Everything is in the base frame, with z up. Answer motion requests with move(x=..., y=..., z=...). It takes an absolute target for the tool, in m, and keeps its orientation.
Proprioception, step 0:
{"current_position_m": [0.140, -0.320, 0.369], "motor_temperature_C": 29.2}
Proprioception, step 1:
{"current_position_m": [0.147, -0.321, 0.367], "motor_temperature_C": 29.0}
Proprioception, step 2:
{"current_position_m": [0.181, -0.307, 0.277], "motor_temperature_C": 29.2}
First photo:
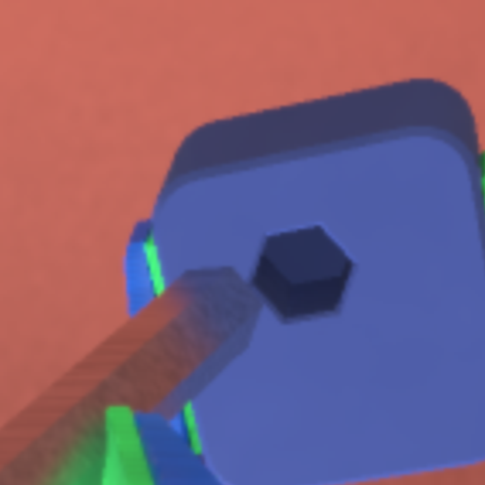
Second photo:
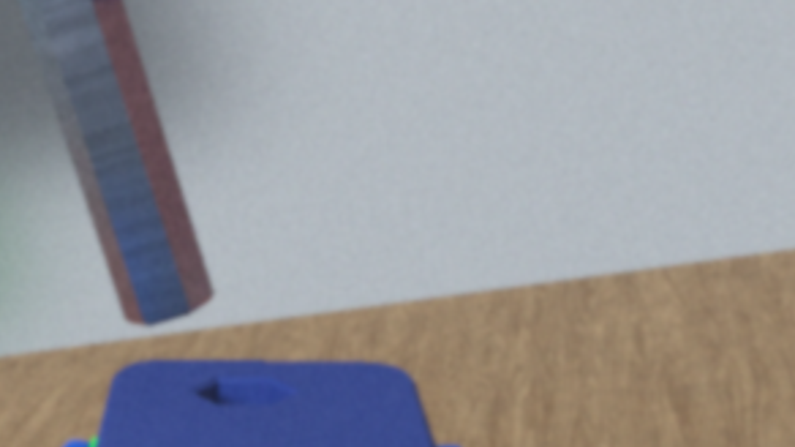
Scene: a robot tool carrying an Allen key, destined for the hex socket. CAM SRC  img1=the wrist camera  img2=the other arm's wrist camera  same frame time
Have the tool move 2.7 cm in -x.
move(x=0.154, y=-0.307, z=0.277)
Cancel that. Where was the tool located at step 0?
[0.140, -0.320, 0.369]
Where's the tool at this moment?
[0.181, -0.307, 0.277]
